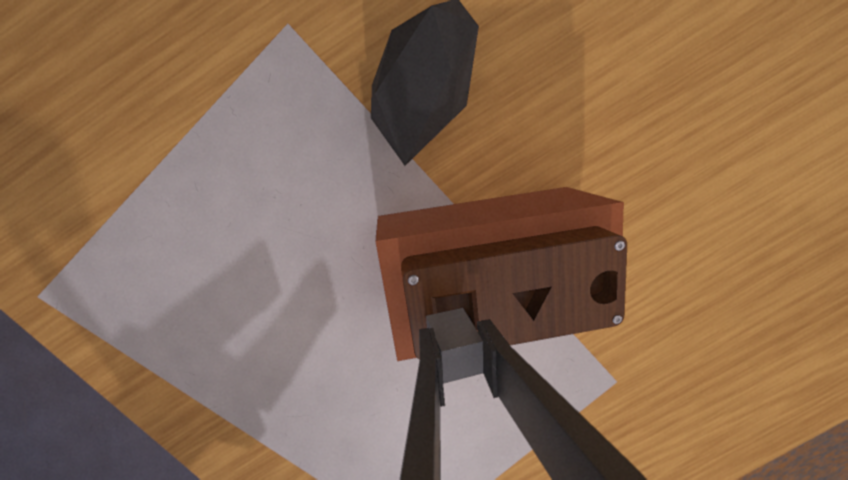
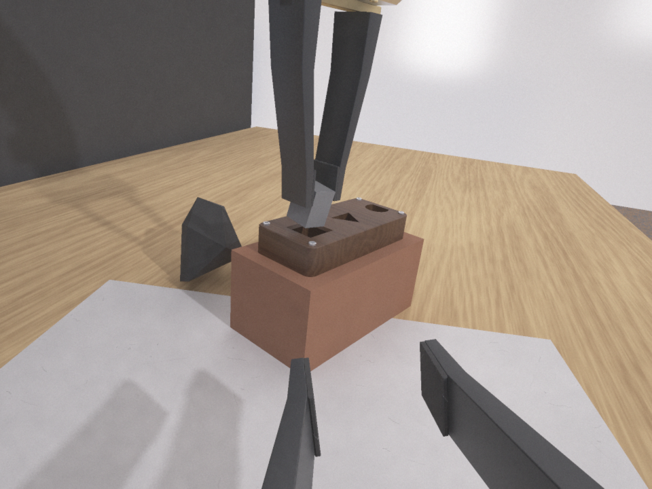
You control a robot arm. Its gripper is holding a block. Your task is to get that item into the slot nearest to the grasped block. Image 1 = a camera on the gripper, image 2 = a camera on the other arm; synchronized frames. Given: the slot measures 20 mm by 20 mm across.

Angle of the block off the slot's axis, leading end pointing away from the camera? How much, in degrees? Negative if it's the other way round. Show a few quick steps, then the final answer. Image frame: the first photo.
Leading end at (445, 327)
20 mm back along its center line: (458, 353)
If it were straight, that would be at (452, 349)
The difference has a component of 6.6 px further from the camera
At about 1.86 px/mm, that's 6.6 / 1.86 = 3.5 mm
Its back end leans asin(3.5 / 20) = 10° that way, so its leading end points nearer to the camera
So: -10
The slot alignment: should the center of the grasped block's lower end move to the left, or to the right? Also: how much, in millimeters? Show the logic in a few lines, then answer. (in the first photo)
Leading end at (445, 327), slot at (456, 313)
Gap along the axis ≈ 8.0 mm
Pushed straight in, it lands at (442, 319)
Its miss has a component of 14.2 px to the left
Scale that way ≈ 1.87 px/mm
Offset = 14.2 / 1.87 = 7.6 mm
So: 7.6 mm right
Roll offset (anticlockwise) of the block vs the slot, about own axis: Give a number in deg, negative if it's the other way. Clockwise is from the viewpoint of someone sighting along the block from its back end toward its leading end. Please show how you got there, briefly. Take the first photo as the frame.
Across its leading end, its midline runs from (427, 331) to (463, 323)
Matched to the slot, that would run from (427, 331) to (463, 322)
So it's rolled about 2° clockwise
So: -2
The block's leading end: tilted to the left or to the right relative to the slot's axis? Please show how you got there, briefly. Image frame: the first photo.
Leading end at (445, 327)
20 mm back along its center line: (458, 353)
If it were straight, that would be at (452, 349)
The difference has a component of 4.1 px to the right
At about 2.17 px/mm, that's 4.1 / 2.17 = 1.9 mm
Its back end leans asin(1.9 / 20) = 5° that way, so its leading end points to the left
So: left
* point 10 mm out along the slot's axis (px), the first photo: (459, 323)
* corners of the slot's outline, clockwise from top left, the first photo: (435, 300), (472, 293), (475, 327), (439, 333)
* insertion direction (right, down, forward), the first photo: [-0.11, -0.28, 0.95]
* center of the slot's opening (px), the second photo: (309, 228)
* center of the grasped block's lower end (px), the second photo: (305, 221)
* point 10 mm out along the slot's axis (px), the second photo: (310, 215)
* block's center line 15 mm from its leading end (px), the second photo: (311, 201)
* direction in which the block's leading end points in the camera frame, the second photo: [-0.30, 0.88, 0.37]
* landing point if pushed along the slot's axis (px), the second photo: (304, 231)
